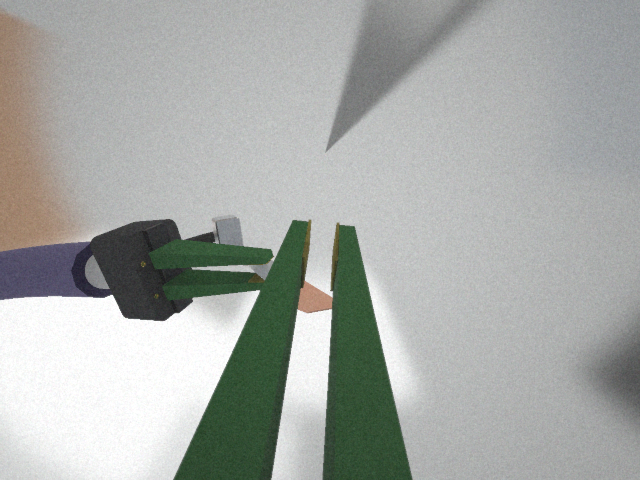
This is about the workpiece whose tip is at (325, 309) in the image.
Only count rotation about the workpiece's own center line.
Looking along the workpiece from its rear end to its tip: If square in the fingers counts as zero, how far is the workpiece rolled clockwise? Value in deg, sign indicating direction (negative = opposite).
-16

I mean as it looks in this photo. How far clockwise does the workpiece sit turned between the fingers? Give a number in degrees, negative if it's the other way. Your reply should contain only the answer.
+16

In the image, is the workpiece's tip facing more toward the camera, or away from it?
Toward

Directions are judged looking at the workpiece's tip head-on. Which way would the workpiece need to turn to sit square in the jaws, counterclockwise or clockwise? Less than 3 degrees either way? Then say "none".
Counterclockwise

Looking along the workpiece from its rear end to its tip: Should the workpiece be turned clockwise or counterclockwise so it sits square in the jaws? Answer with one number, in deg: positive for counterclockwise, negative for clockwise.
-16
